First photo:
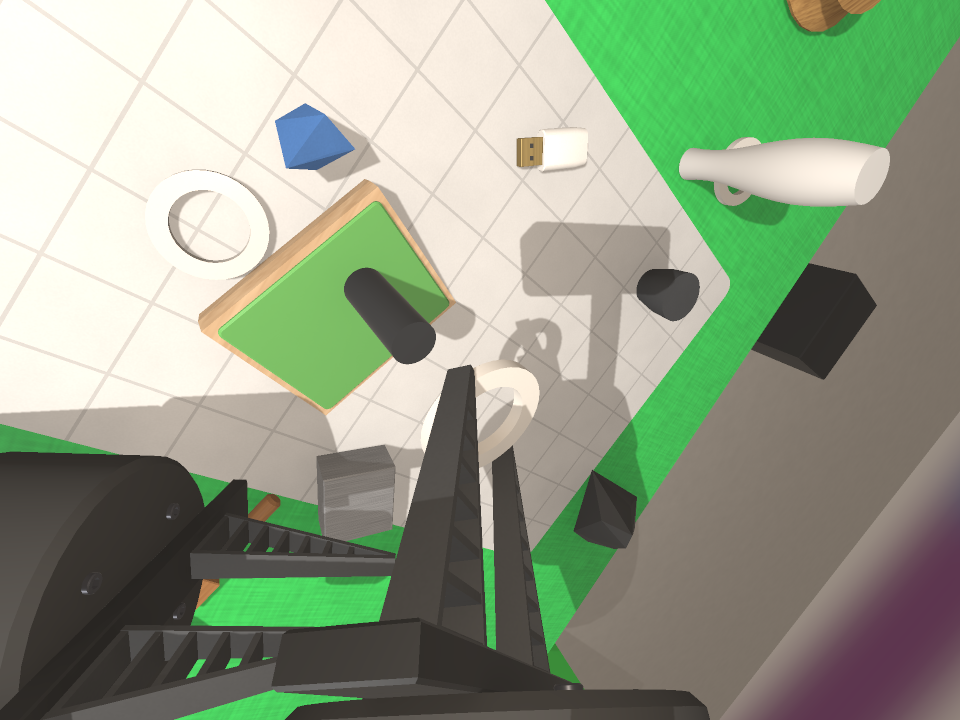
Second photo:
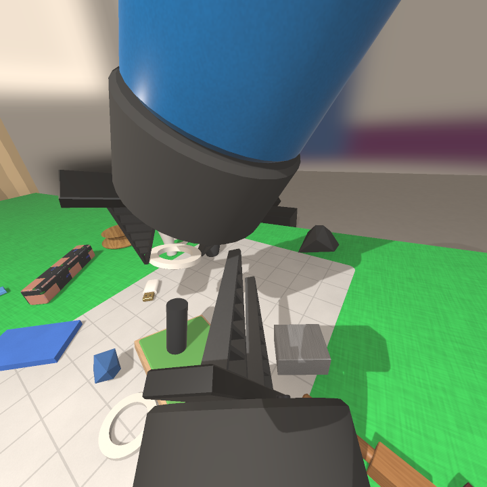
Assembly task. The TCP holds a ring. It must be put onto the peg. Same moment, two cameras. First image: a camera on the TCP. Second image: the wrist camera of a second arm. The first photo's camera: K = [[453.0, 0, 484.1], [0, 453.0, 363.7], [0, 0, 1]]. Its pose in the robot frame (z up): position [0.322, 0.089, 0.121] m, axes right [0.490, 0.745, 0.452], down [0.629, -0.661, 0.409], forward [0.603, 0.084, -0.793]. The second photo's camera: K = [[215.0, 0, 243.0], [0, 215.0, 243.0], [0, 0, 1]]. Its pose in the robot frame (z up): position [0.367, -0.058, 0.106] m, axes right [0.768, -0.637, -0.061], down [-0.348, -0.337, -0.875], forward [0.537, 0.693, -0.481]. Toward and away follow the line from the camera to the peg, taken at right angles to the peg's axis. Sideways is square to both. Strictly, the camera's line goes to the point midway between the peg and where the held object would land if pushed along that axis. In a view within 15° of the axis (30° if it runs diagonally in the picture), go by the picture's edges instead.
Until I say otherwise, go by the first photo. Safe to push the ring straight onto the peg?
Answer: Yes. It's lined up and straight, so slide it straight on.
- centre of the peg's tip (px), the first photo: (414,343)
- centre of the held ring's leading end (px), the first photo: (479,414)
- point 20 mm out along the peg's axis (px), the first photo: (441,374)
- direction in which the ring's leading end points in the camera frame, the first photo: [-0.55, -0.54, 0.63]
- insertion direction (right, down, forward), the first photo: [-0.55, -0.54, 0.63]
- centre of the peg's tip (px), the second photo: (177,304)
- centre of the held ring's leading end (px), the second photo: (175,257)
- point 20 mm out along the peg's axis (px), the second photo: (177,283)
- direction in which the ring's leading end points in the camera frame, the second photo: [-0.12, 0.93, 0.34]
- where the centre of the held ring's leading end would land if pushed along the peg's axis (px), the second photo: (175,304)
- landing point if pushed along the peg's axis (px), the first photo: (412,340)
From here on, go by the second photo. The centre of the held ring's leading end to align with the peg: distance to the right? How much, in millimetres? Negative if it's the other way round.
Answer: +1.8
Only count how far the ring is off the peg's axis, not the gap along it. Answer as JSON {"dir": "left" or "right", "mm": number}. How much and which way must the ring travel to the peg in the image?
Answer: {"dir": "right", "mm": 1.8}
